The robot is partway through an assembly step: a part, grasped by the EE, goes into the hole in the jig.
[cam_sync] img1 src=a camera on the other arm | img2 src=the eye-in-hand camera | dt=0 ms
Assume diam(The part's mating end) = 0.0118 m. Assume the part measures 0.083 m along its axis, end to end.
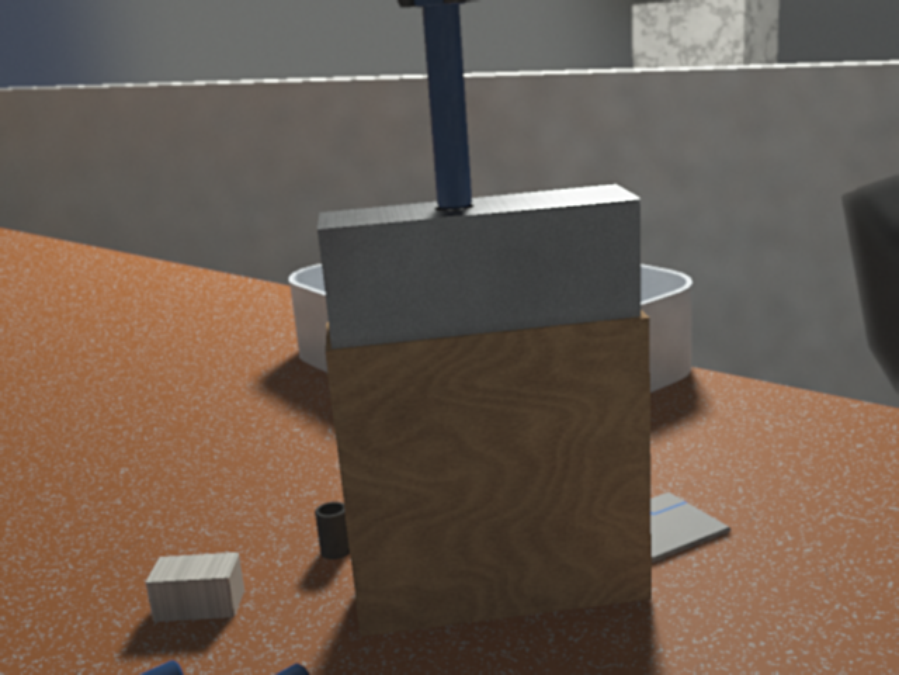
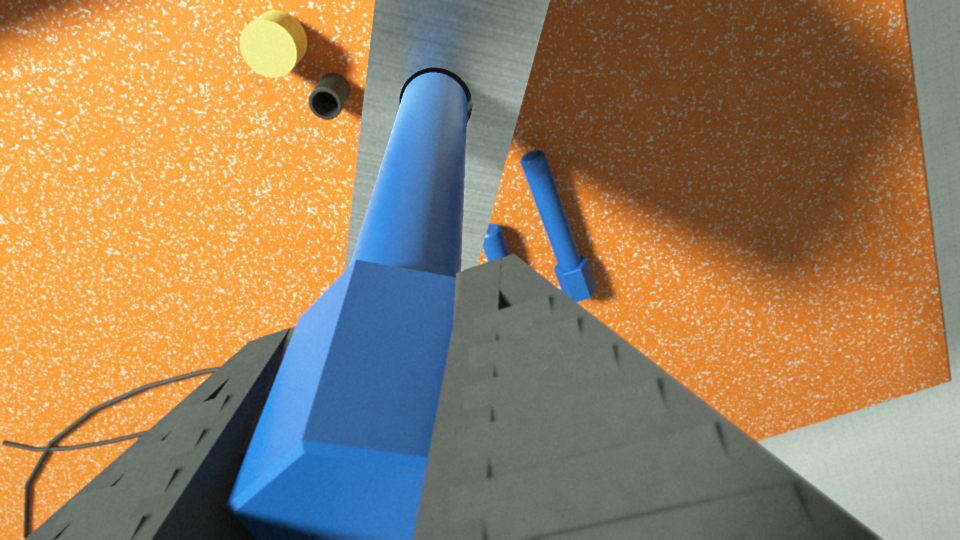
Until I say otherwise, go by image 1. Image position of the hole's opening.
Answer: (454, 207)

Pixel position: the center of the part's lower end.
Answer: (454, 206)

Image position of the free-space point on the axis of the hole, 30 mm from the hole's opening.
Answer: (447, 114)

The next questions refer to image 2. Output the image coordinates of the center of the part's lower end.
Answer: (435, 103)

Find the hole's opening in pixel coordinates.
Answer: (435, 104)

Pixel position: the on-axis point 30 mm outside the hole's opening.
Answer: (422, 178)

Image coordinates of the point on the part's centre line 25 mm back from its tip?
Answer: (425, 161)

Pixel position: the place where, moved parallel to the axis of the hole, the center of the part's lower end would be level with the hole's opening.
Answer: (435, 103)

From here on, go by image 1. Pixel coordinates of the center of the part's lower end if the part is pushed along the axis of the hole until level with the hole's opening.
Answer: (454, 207)

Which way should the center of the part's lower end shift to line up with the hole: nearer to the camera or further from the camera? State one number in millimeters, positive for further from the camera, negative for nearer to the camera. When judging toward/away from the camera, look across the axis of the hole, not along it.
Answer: 0

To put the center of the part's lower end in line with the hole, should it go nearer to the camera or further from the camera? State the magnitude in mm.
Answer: 0 mm

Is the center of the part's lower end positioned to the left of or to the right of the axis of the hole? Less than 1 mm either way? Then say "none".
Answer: none
